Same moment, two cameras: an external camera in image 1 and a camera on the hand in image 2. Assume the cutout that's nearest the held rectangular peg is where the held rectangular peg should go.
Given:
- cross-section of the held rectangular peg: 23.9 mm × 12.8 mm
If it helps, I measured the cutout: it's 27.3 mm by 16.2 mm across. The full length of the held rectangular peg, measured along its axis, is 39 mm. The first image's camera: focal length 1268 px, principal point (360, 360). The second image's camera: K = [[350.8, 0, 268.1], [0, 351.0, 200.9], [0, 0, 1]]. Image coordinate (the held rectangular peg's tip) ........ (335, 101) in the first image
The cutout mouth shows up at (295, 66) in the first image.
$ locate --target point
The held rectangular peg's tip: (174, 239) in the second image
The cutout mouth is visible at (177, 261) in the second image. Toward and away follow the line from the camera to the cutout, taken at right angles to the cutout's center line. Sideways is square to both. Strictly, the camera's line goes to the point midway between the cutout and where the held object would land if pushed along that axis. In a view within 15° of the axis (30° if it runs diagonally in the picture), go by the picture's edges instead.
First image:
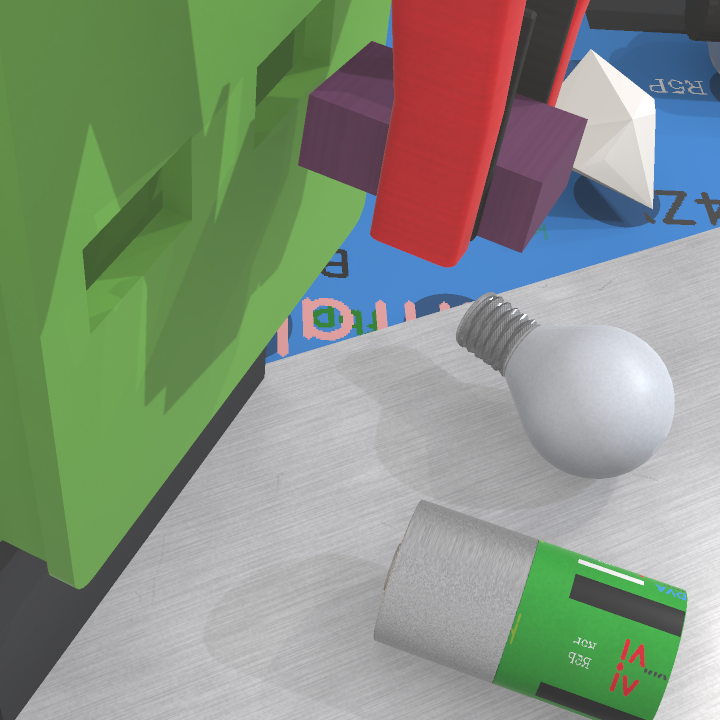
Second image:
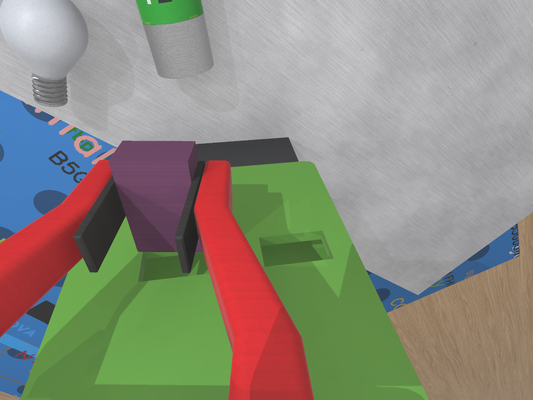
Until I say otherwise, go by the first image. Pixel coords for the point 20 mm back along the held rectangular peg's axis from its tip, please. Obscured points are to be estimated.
(446, 143)

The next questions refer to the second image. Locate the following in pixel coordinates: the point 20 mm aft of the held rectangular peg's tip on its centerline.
(164, 198)

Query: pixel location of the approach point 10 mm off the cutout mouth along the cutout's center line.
(172, 242)

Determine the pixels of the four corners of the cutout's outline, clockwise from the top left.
(143, 250), (212, 242), (213, 273), (137, 282)

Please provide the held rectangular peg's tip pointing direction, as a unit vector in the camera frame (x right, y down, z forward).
[0.00, 0.79, 0.62]

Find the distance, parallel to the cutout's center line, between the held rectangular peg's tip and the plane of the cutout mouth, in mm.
7.6 mm

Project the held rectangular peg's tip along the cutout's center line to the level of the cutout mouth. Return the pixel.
(177, 253)

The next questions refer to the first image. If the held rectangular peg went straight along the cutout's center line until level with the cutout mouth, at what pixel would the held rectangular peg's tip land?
(294, 86)

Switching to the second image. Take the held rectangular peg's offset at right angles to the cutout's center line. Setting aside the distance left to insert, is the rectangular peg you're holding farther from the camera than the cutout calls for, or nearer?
Farther

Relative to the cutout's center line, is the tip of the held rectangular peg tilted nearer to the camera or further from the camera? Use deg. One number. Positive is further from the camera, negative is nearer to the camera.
0.0

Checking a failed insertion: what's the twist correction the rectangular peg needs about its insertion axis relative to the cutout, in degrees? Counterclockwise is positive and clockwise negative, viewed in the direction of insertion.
9.4°

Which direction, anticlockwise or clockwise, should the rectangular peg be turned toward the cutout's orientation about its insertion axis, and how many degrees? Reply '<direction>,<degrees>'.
anticlockwise,9.4
